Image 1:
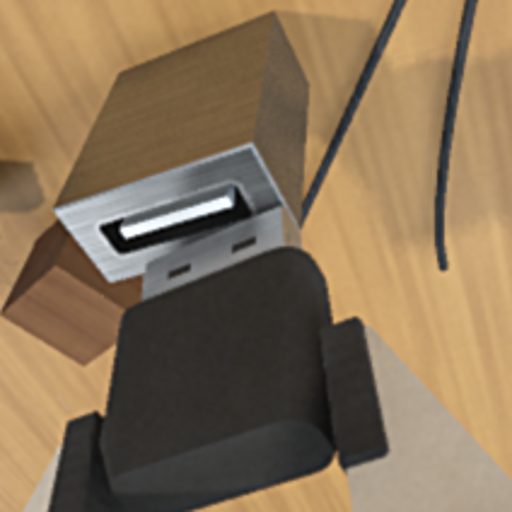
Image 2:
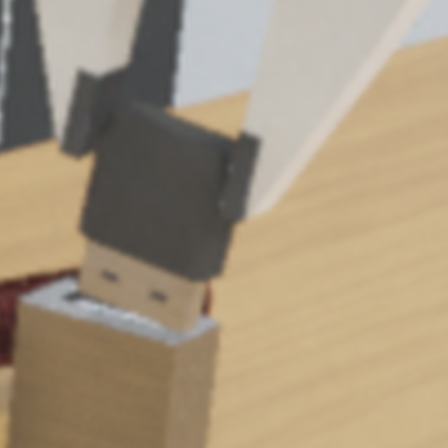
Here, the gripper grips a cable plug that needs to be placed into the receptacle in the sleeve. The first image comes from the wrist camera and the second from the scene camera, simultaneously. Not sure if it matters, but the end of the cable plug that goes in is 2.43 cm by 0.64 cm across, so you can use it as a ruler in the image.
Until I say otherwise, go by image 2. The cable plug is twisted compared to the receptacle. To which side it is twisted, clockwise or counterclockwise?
Counterclockwise
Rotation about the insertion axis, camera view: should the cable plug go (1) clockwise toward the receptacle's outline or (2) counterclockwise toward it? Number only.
1
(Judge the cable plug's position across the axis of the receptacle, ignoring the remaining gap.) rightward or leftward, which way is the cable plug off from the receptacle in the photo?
rightward
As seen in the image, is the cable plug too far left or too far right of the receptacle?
Too far right
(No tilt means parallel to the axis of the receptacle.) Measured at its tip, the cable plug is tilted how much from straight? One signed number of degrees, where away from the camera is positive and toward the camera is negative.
+4°
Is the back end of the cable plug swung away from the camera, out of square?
No
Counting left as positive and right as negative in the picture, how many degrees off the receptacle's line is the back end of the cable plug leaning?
-7°
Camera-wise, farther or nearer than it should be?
Nearer
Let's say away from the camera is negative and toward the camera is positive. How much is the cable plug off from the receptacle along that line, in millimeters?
+7.7 mm
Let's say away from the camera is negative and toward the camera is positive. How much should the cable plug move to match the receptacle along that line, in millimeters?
-7.7 mm
